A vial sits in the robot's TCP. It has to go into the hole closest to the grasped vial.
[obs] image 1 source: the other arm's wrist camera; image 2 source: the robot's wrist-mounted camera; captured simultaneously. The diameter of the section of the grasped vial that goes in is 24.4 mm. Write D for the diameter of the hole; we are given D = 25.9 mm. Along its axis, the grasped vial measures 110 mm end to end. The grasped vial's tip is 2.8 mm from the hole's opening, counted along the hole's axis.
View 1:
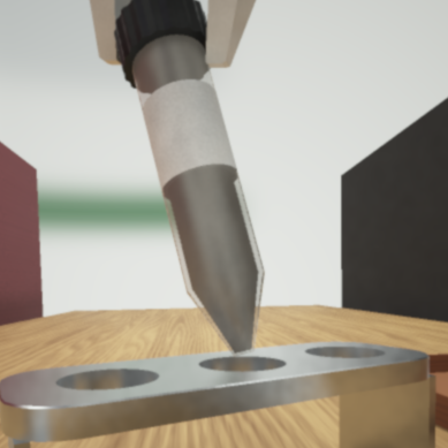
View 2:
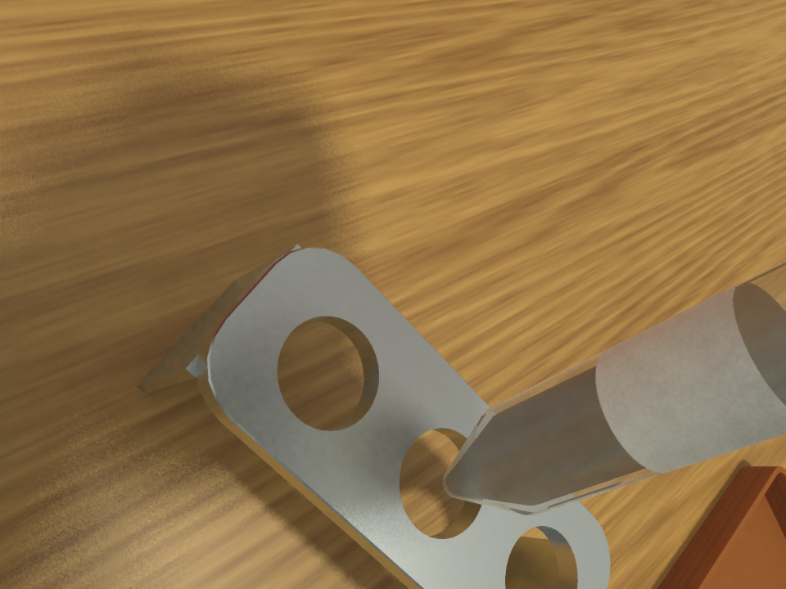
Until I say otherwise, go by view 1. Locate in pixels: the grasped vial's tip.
x=243, y=353
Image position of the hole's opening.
x=242, y=363
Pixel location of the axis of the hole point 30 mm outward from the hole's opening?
x=240, y=261
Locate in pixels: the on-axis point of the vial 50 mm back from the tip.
x=203, y=197
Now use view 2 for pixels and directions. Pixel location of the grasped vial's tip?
x=452, y=484
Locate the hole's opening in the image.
x=443, y=482
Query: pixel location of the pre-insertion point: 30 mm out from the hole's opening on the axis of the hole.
x=532, y=486
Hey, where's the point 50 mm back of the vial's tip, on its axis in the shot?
x=621, y=415
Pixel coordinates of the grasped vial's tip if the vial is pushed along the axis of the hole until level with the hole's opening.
x=445, y=484
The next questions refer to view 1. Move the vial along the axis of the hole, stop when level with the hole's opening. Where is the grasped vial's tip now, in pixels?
x=244, y=363
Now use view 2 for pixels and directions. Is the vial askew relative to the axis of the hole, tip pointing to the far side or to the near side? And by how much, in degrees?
near side, 3.6 degrees
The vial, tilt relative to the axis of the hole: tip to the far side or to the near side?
near side
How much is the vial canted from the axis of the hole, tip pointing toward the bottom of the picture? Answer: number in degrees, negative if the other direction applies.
+16.4
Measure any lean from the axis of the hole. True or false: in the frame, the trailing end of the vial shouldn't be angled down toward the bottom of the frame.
False
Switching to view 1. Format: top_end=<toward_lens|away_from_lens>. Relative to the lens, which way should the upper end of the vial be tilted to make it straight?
top_end=toward_lens
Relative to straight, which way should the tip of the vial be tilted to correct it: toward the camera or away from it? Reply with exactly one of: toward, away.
away
